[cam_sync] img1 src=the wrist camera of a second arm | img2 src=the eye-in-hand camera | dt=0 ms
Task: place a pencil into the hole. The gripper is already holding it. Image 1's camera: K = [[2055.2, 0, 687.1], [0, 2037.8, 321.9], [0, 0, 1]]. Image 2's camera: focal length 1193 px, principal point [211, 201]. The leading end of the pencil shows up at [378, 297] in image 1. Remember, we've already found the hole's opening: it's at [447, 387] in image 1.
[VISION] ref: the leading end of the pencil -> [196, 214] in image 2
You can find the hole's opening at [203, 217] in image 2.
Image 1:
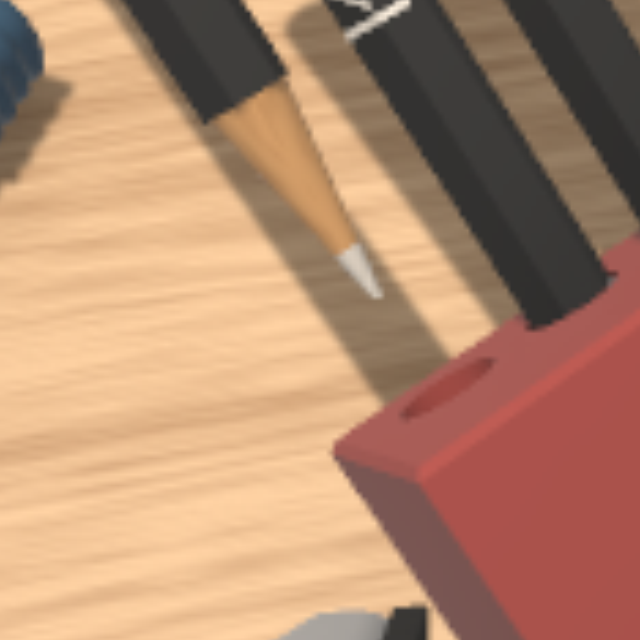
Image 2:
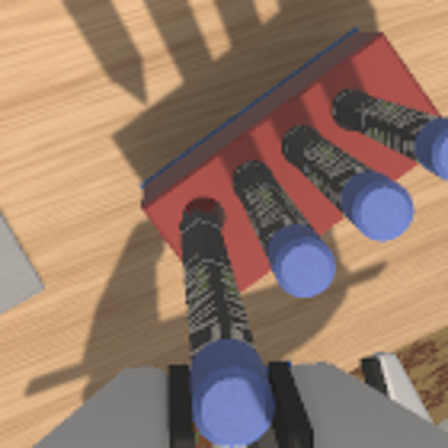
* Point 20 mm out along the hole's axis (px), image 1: [325, 201]
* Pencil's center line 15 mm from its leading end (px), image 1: [286, 157]
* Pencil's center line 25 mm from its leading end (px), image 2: [200, 233]
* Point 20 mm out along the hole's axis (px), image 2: [206, 232]
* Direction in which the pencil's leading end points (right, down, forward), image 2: [-0.04, -0.14, 0.99]
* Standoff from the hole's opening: 10 mm
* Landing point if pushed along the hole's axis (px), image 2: [195, 208]
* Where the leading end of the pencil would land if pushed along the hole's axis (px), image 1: [437, 387]
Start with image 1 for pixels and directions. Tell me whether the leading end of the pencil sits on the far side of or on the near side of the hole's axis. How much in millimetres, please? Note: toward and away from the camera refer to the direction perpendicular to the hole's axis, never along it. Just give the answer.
3 mm to the far side
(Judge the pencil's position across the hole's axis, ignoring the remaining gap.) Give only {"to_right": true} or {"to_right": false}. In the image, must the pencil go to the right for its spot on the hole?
{"to_right": true}
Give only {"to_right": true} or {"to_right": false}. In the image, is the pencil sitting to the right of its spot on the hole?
{"to_right": false}
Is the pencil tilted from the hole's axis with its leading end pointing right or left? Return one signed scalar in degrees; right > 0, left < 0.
0
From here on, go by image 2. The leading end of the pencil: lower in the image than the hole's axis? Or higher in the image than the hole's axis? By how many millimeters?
2 mm higher
